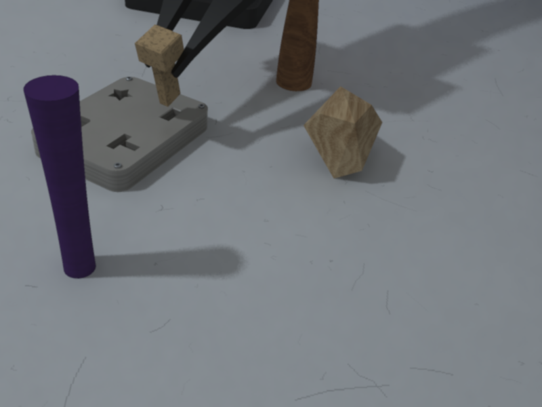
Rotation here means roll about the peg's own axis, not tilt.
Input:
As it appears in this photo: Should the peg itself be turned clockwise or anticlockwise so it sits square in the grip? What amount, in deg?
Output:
0°
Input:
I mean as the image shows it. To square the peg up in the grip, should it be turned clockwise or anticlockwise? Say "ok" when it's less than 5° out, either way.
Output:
ok
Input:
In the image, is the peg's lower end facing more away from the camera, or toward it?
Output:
Away
